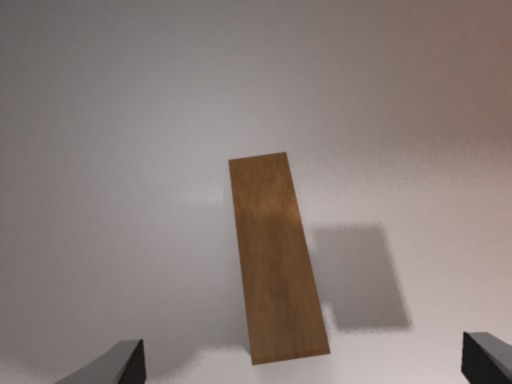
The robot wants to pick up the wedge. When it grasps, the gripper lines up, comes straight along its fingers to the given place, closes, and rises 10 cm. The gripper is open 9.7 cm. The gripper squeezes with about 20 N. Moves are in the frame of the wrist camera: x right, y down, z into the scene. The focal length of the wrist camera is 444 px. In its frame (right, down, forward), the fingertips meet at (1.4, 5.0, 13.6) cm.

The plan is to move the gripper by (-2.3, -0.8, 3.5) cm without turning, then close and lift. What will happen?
It's held firmly, and lifts cleanly.

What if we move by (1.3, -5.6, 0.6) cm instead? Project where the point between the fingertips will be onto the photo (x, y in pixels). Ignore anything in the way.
(340, 173)

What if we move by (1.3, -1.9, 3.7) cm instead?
(325, 272)

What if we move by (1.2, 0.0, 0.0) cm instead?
(339, 353)
